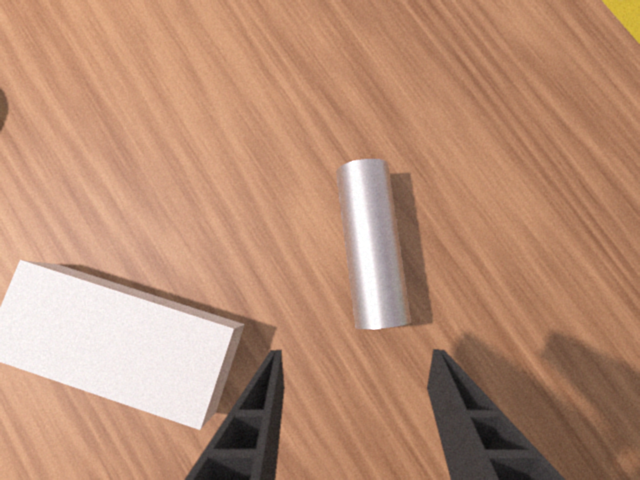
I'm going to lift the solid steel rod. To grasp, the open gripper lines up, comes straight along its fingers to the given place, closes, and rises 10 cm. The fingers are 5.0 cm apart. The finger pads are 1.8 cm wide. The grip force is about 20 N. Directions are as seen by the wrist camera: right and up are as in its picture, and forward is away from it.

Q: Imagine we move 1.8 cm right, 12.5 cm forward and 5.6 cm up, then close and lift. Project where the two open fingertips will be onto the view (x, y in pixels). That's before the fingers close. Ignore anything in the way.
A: [327, 222] and [401, 221]

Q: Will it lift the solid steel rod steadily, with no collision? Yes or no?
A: Yes

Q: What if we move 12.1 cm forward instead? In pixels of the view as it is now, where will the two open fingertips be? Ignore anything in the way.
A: [301, 306] and [376, 306]

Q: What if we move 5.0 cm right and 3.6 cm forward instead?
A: [404, 341] and [519, 340]
